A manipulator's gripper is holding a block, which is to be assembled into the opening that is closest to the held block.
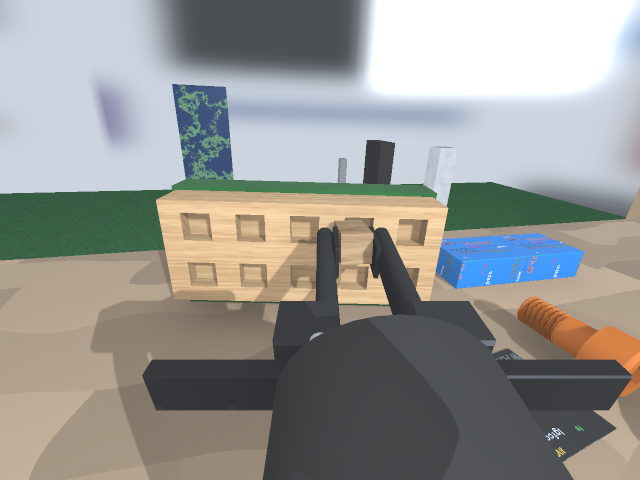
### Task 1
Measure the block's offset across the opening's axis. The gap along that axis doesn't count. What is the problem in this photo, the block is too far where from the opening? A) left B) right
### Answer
A

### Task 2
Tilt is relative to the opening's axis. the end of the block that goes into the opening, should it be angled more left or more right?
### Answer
right

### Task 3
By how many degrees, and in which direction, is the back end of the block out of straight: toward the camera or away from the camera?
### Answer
4°, toward the camera

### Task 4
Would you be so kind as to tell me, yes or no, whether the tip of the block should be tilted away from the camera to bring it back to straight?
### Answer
No

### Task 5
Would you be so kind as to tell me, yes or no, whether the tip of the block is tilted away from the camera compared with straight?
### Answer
Yes
